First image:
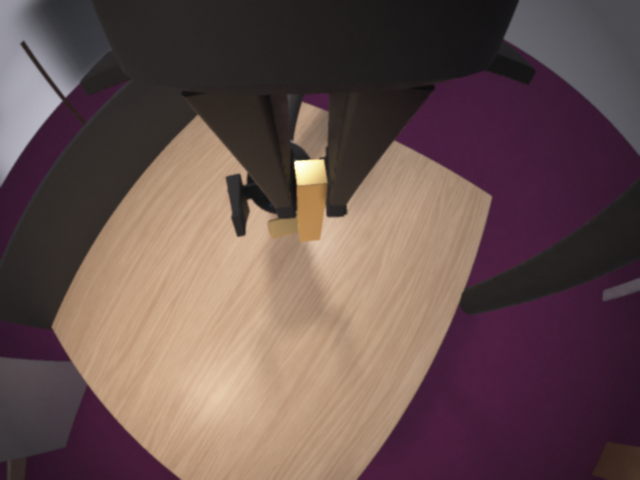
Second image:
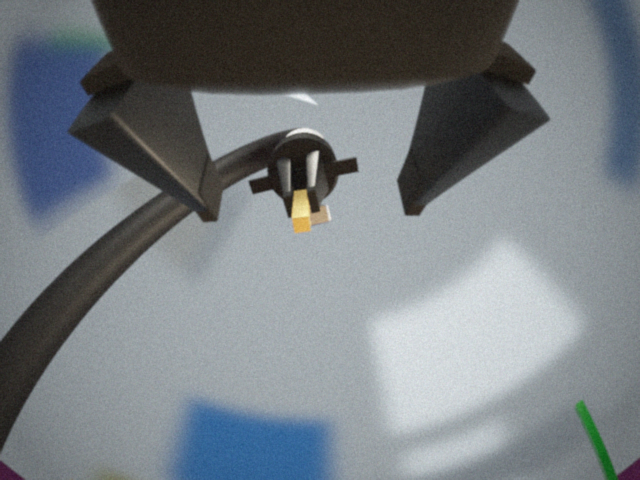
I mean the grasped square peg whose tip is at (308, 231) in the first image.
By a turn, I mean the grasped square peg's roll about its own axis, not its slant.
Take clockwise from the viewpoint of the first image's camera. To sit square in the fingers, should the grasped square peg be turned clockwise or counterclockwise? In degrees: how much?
5° clockwise
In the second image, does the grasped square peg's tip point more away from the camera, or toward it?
toward
